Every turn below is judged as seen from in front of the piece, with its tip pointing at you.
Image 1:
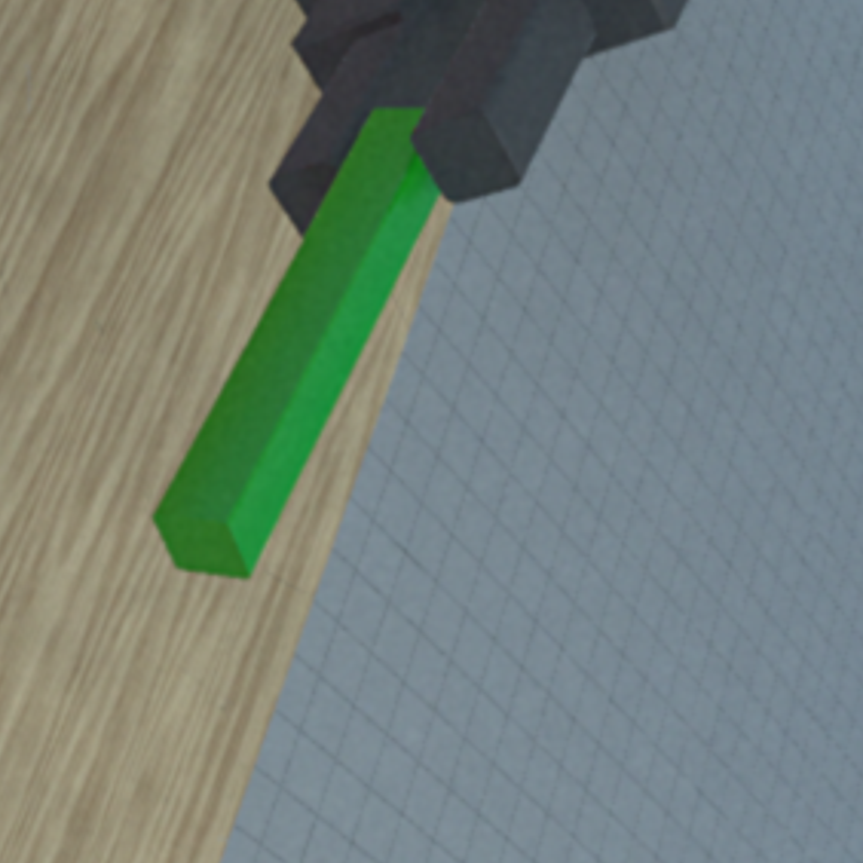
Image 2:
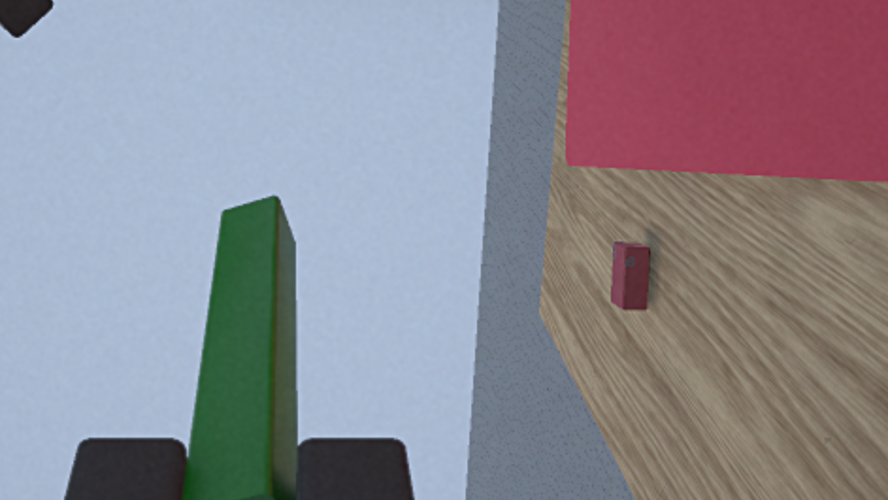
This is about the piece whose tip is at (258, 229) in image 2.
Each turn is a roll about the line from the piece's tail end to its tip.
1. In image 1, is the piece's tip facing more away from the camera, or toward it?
toward
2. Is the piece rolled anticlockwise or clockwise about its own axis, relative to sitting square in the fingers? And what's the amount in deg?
clockwise, 18°
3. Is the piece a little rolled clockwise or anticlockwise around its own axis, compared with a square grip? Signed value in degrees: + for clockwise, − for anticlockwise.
18
